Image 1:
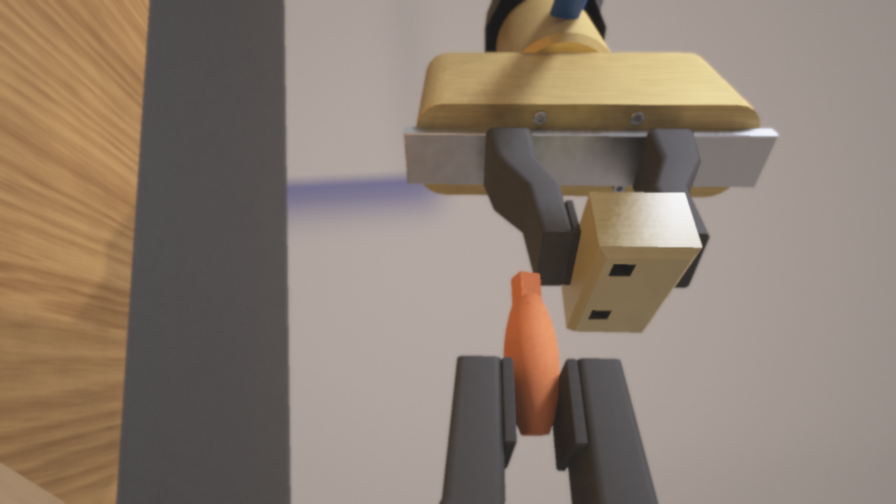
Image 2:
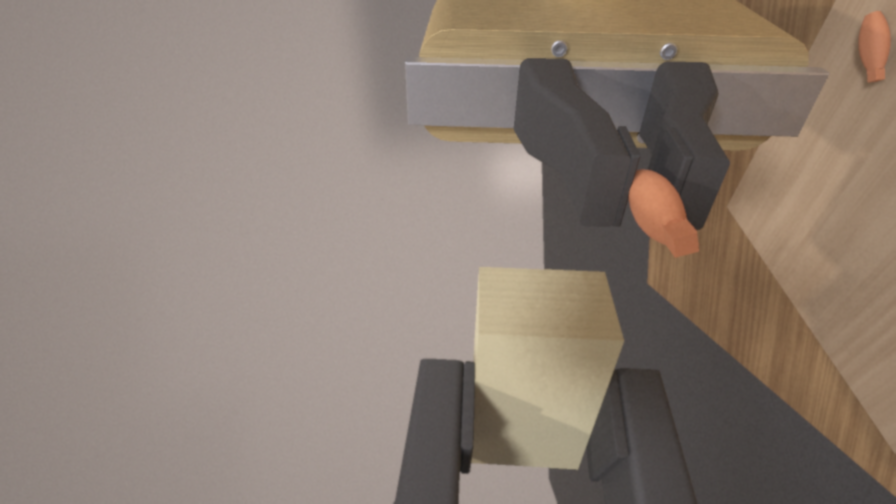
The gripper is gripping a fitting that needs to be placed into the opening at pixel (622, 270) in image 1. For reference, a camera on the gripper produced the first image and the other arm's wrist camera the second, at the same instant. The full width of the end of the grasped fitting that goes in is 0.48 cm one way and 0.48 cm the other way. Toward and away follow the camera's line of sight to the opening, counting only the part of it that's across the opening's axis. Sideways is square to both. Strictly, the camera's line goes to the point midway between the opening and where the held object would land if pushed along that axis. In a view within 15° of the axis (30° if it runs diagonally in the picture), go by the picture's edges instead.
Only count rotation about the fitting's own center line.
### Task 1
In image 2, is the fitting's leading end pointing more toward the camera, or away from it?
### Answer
toward
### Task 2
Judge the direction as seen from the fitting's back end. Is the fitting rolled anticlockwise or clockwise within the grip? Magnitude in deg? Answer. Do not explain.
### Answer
20 degrees clockwise
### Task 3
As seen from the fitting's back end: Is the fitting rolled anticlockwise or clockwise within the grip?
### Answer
clockwise
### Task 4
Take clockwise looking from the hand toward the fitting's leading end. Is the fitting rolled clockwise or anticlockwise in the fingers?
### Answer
clockwise
